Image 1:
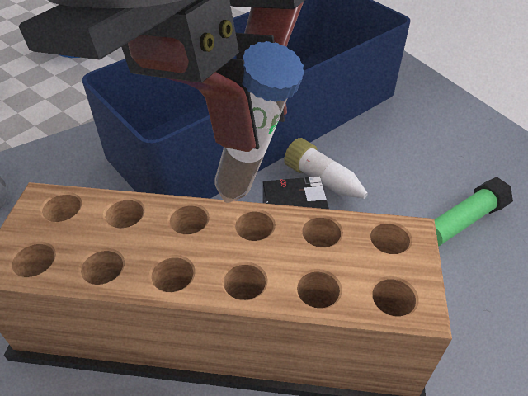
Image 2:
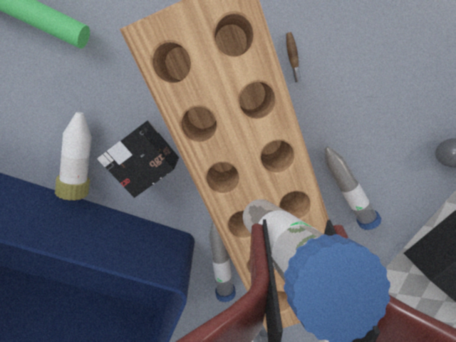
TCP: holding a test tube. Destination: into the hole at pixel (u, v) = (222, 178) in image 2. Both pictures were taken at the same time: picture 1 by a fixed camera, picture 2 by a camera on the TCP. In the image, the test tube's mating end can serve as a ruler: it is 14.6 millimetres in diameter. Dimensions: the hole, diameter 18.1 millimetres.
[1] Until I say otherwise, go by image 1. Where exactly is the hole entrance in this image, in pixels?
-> [254, 224]
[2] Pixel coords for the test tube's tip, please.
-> [227, 199]
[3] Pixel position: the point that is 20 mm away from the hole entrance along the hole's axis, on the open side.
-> [253, 195]
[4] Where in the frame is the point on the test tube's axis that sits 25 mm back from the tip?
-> [238, 166]
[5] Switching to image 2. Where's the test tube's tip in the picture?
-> [254, 210]
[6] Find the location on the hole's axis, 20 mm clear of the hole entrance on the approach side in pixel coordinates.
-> [223, 194]
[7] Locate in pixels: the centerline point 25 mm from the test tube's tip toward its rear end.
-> [267, 223]
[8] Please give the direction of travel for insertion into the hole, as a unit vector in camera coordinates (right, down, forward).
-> [-0.03, -0.34, 0.94]
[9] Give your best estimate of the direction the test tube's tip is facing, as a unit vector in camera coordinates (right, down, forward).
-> [-0.11, -0.03, 0.99]
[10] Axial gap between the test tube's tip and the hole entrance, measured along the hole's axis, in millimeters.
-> 28.0 mm
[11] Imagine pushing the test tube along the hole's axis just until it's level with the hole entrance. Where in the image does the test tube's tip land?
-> [248, 186]
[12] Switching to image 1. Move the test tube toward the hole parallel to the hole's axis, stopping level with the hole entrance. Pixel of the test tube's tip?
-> [230, 241]
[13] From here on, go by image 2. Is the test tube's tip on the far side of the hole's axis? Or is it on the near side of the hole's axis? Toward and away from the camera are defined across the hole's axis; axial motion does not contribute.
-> far side
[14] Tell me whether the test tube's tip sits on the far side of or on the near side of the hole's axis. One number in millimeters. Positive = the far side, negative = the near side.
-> 6.6
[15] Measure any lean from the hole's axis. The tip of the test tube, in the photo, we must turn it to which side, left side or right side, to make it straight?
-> right
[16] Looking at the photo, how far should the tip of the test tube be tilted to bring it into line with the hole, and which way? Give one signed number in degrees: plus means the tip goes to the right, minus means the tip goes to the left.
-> 7°
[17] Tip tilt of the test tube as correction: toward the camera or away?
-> As correction, the tip should be tilted 17° toward the camera.
